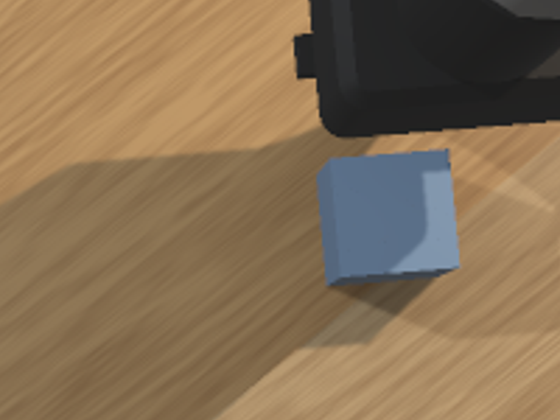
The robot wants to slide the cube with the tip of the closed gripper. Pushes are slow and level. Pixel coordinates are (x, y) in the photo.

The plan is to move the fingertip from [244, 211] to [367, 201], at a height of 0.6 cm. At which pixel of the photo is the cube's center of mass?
[385, 219]

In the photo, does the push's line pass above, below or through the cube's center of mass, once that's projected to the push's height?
Above it

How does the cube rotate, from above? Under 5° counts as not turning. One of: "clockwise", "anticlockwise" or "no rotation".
clockwise
